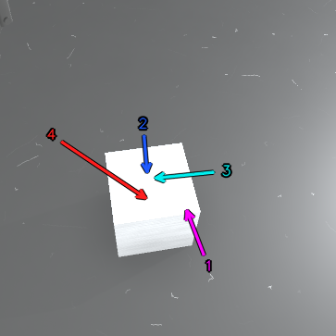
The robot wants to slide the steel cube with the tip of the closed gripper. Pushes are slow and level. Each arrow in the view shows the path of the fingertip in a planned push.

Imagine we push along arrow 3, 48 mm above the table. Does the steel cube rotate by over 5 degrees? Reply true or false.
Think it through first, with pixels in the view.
The push goes from [213, 172] to [156, 178].
In the view, it goes mostly left.
The center of mass is at [149, 200]. Projected to the push's height, it's at [150, 189].
The push's line passes above the center of mass.
Pushing left, above the center of mass, turns it counterclockwise.
Answer: true
